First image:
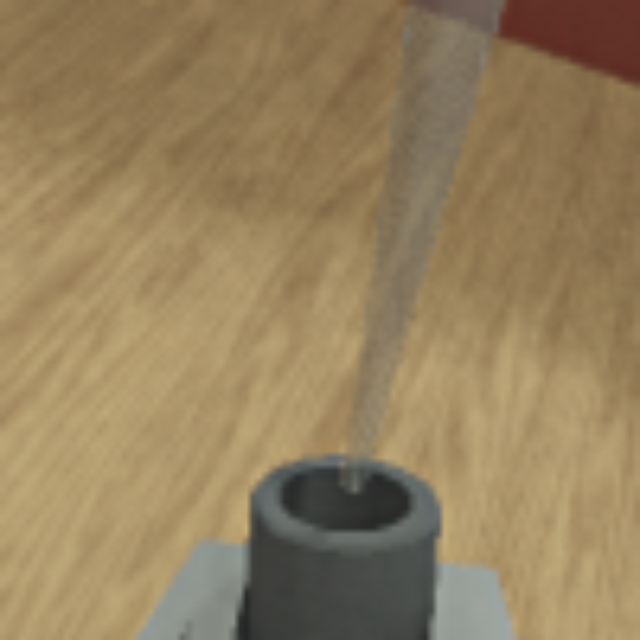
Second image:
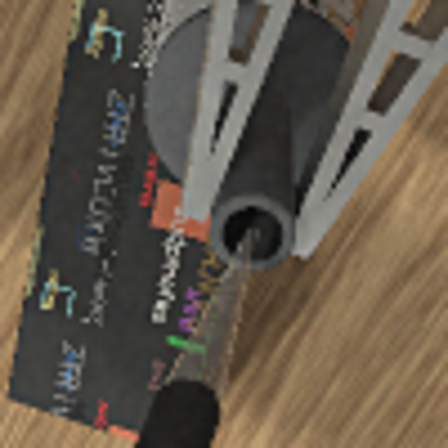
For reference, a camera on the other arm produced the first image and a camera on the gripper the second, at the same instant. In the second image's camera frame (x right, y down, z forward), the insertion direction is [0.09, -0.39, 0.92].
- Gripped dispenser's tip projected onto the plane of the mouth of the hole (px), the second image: (253, 226)
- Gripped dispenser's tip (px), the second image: (252, 231)
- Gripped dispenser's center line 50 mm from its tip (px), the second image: (187, 406)
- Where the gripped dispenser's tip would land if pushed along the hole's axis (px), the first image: (350, 507)
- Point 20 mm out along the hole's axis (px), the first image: (359, 243)
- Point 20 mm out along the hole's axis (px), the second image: (251, 295)

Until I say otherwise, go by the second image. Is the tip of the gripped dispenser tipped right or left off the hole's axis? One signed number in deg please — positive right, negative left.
9

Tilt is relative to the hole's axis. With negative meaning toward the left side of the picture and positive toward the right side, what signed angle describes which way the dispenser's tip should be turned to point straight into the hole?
-9°
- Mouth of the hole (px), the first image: (345, 498)
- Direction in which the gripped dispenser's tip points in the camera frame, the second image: [0.24, -0.39, 0.89]

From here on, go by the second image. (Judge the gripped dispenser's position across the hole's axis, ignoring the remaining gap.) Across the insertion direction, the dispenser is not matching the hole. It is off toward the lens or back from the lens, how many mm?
Toward the lens, 1.5 mm.
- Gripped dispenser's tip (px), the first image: (351, 486)
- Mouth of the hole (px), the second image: (252, 234)
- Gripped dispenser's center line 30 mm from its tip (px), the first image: (435, 94)

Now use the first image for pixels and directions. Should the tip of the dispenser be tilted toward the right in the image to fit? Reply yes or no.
yes
